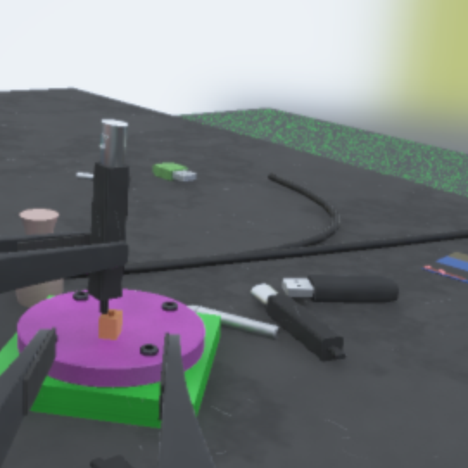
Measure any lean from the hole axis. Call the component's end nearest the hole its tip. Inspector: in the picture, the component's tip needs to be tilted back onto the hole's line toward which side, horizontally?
Right

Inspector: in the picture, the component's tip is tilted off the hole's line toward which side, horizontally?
Left

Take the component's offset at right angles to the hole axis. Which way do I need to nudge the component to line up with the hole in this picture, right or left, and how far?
Right, 3 mm
